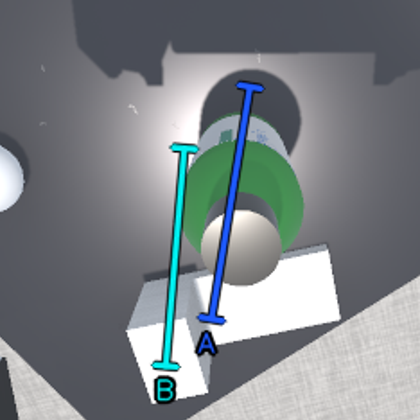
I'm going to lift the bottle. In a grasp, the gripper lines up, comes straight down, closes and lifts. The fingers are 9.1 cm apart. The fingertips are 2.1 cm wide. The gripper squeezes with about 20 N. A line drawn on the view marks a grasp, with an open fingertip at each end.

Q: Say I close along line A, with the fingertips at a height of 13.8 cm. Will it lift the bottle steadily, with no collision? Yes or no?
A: Yes
